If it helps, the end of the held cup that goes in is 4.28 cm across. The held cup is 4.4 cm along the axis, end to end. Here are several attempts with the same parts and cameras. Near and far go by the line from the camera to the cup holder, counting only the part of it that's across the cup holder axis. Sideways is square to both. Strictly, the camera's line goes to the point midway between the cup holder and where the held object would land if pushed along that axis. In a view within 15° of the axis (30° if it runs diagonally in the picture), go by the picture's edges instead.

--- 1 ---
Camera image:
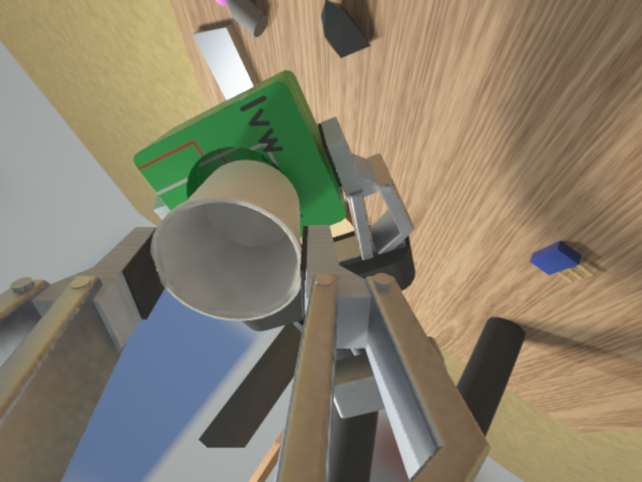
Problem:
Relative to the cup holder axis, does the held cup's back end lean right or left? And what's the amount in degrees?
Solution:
0°

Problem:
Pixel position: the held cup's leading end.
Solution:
(251, 206)

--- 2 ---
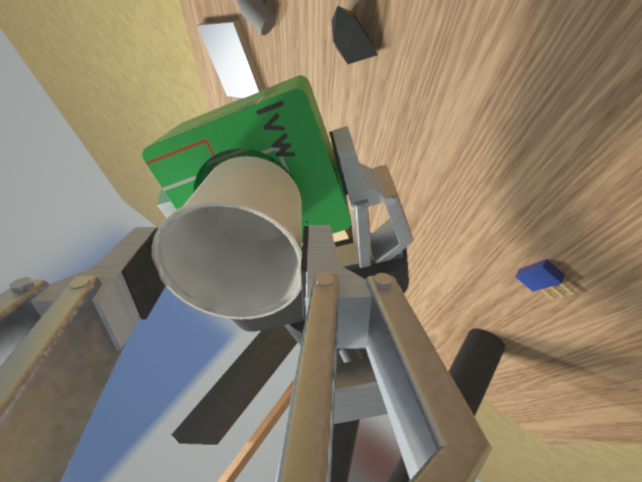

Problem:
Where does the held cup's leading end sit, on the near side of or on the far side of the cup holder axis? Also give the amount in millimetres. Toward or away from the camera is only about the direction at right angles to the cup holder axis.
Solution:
2.3 mm to the near side

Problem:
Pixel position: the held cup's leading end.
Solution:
(252, 202)

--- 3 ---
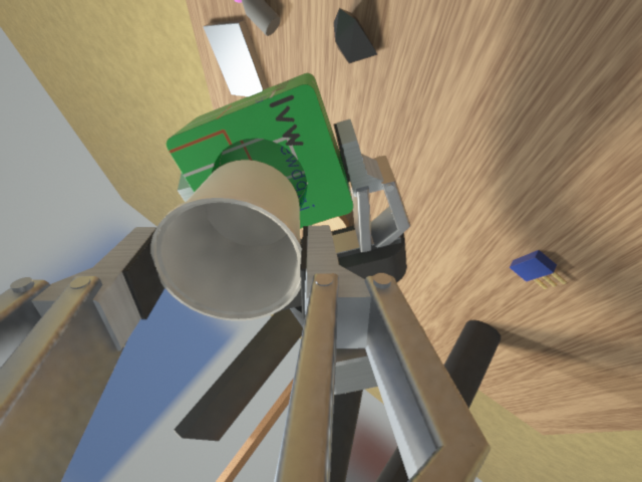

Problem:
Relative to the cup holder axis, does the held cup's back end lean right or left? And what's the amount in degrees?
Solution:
0°

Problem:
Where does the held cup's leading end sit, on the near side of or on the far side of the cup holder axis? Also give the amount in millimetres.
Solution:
0.4 mm to the far side

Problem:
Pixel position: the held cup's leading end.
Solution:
(251, 206)

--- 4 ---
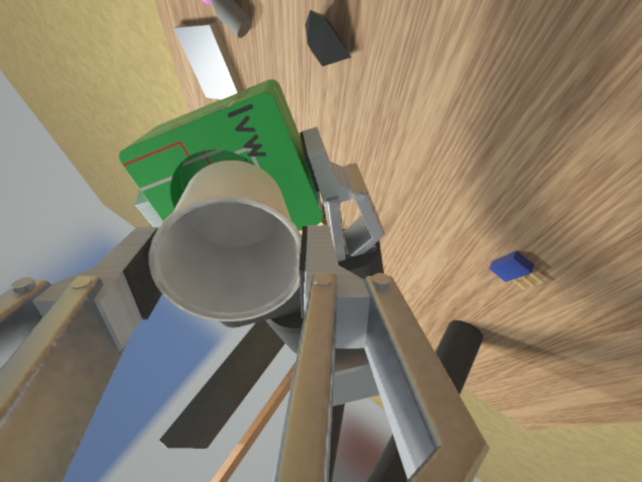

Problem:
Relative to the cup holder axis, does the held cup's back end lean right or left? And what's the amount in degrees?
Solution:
7° right

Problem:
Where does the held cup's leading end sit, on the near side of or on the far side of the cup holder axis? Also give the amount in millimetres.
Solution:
5.2 mm to the near side

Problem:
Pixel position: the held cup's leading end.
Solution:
(235, 207)

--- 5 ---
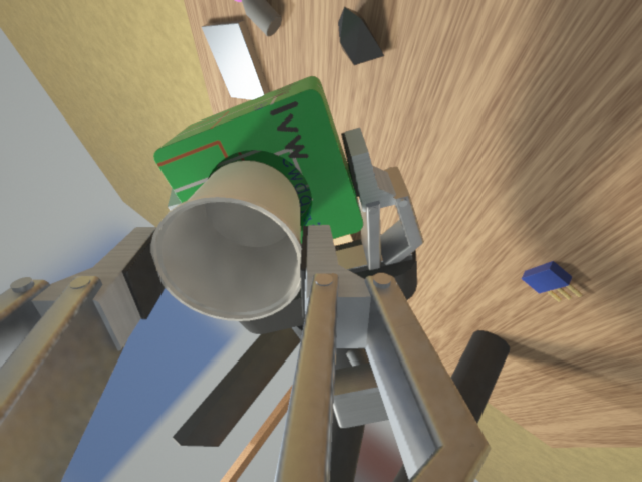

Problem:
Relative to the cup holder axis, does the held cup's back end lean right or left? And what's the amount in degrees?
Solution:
0°

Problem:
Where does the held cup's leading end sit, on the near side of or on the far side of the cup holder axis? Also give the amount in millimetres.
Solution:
2.5 mm to the far side

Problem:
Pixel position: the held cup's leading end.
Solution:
(251, 207)

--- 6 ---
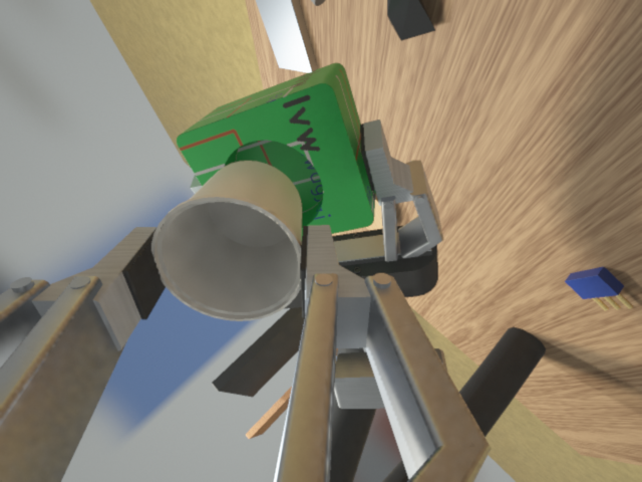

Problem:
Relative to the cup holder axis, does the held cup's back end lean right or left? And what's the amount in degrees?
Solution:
4° right

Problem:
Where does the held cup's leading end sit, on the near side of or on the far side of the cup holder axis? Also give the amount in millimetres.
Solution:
5.7 mm to the far side

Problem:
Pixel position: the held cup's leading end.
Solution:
(253, 207)
